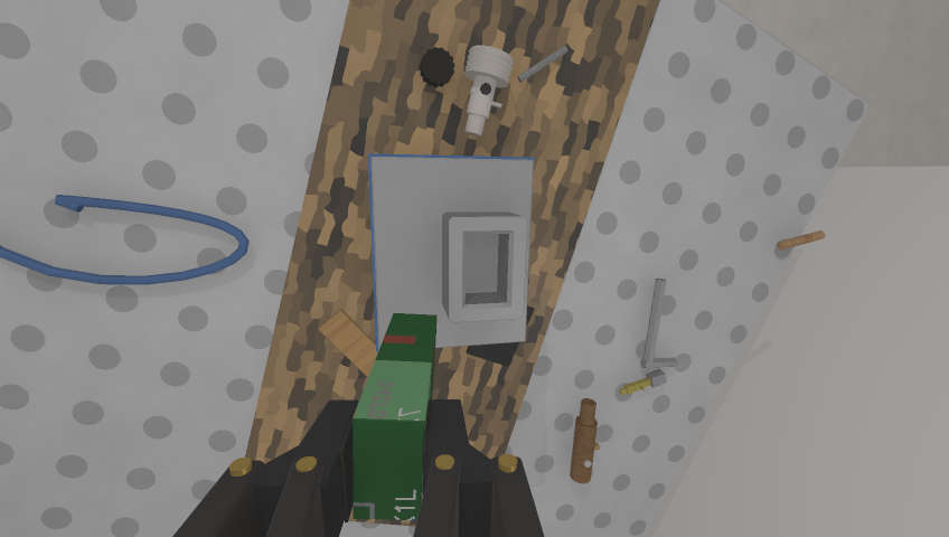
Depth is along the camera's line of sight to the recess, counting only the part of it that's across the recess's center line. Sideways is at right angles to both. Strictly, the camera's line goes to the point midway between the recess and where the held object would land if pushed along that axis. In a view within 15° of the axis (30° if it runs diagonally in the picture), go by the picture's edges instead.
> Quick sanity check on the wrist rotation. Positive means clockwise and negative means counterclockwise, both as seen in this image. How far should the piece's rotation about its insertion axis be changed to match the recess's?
-3°
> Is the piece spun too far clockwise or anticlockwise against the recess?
clockwise
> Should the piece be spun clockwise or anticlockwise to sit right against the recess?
anticlockwise
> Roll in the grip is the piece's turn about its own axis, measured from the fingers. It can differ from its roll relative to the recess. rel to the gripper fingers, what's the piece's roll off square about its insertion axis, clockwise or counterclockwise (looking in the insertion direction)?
clockwise
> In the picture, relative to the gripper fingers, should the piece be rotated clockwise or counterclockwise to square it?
It should be rotated counterclockwise.
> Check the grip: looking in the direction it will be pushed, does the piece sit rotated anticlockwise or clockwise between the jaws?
It sits rotated clockwise between the jaws.
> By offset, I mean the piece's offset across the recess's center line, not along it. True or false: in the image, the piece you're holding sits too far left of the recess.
True
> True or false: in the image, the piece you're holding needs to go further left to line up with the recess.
False
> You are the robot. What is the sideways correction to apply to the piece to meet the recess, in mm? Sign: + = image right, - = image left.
+48.0 mm
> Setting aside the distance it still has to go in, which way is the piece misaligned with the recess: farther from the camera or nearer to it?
Farther
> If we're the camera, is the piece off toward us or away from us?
away from us
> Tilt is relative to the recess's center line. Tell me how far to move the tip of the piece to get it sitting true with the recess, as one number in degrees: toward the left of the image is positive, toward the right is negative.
10°
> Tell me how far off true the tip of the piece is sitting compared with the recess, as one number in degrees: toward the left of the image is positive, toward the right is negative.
-10°
